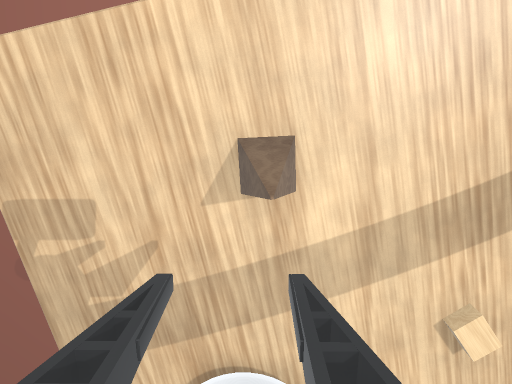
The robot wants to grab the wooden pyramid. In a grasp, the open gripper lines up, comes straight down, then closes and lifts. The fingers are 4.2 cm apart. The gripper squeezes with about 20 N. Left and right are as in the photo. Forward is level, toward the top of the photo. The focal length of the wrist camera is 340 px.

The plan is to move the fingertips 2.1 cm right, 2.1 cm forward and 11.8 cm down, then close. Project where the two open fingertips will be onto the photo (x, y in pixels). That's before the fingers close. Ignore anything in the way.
(243, 167) and (304, 167)

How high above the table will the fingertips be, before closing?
8.9 cm

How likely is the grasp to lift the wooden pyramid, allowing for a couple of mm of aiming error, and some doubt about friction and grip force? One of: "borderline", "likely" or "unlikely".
unlikely

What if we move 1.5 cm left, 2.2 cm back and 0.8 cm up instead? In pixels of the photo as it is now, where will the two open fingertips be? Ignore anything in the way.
(129, 347) and (246, 348)

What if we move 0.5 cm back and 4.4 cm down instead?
(195, 245) and (280, 245)

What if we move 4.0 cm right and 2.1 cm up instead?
(288, 317) and (426, 317)

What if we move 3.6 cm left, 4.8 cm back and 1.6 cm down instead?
(108, 360) and (202, 361)

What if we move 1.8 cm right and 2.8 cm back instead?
(223, 348) and (333, 348)

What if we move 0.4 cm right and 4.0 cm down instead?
(202, 239) and (289, 239)

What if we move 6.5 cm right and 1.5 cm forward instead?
(354, 242) and (474, 243)

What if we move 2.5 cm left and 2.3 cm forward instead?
(99, 222) and (219, 223)
